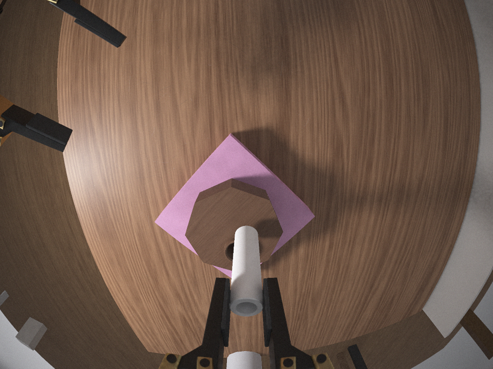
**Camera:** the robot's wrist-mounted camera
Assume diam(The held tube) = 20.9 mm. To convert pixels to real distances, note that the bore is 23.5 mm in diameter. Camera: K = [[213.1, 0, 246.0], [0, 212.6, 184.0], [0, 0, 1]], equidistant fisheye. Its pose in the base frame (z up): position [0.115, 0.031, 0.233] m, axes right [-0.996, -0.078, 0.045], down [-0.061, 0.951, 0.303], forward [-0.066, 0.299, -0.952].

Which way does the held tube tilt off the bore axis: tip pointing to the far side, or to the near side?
near side
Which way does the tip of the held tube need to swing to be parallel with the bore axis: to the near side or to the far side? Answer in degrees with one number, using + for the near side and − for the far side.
-4
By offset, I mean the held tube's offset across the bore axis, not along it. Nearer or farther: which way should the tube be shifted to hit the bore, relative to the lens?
Farther
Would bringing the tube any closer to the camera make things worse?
Yes
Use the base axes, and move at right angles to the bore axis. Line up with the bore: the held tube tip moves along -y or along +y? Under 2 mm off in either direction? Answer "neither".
+y
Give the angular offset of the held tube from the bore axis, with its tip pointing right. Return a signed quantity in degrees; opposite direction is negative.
3
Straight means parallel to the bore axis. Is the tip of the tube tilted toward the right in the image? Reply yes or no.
yes
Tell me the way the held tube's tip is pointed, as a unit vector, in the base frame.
[-0.04, -0.07, -1.00]
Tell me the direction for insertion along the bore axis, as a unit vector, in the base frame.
[0.00, 0.00, -1.00]
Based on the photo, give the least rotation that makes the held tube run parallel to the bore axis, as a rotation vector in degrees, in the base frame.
[4, -2, 0]
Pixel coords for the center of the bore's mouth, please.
(238, 252)
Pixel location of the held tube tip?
(246, 235)
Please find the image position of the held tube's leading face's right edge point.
(257, 235)
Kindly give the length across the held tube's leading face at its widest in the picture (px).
23 px
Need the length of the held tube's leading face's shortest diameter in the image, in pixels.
19 px
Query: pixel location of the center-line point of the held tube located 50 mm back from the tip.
(246, 274)
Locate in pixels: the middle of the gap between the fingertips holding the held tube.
(246, 290)
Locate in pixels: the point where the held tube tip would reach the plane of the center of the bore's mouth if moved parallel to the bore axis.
(246, 232)
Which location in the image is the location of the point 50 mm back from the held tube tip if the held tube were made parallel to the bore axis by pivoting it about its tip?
(249, 271)
